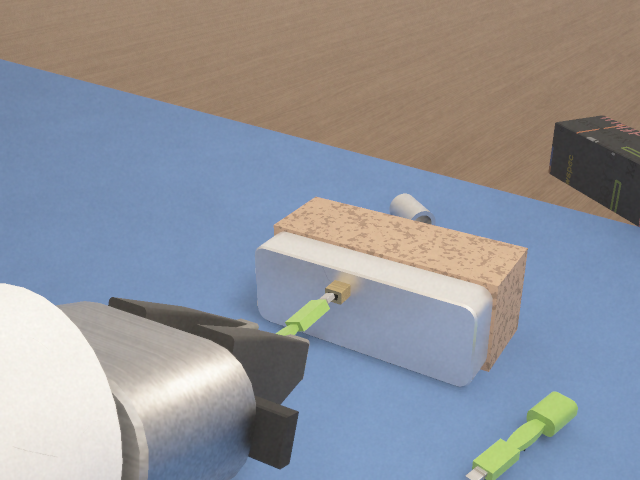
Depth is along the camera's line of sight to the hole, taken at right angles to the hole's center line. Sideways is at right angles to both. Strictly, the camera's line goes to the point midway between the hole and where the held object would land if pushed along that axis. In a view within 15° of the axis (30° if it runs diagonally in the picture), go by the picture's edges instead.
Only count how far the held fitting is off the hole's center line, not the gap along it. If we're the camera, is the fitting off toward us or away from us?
toward us
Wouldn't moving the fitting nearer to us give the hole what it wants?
No
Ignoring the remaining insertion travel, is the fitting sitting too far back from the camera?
No.
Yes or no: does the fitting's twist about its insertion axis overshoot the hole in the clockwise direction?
No
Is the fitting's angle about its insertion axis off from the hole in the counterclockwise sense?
Yes.
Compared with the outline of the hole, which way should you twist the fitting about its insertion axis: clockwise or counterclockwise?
Twist it clockwise.
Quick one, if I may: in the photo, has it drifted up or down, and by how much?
Up, 0.9 mm
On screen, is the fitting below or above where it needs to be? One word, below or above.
above
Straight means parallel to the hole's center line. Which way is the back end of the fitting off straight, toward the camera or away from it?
Away from the camera, by 9°.
